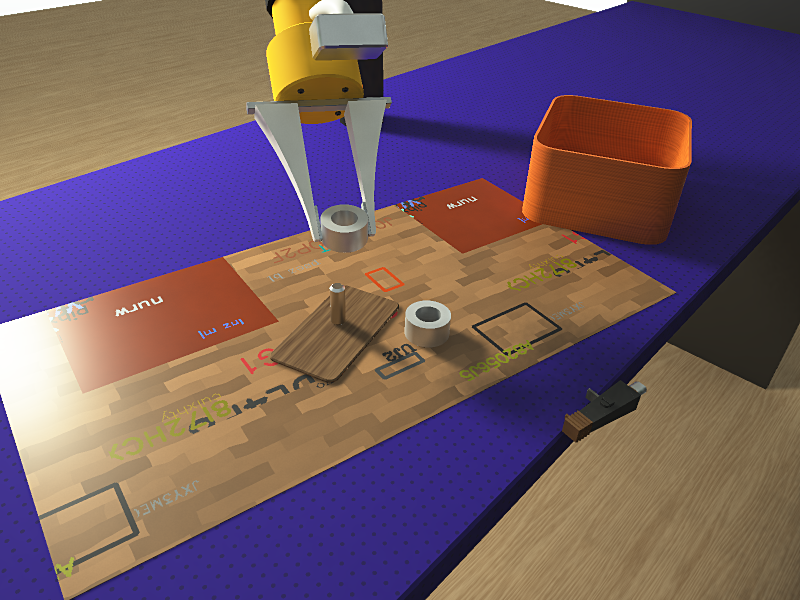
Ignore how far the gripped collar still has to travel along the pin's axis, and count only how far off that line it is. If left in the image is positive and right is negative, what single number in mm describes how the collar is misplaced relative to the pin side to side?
-6.2 mm

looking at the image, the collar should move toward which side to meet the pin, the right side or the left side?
the left side

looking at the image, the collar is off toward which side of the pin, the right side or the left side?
the right side

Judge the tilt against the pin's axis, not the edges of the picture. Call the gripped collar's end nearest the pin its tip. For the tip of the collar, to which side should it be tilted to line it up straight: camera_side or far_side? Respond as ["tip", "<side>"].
["tip", "camera_side"]

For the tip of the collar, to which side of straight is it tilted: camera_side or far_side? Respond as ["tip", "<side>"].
["tip", "far_side"]

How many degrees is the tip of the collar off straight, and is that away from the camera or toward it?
6°, away from the camera

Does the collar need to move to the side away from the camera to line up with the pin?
No
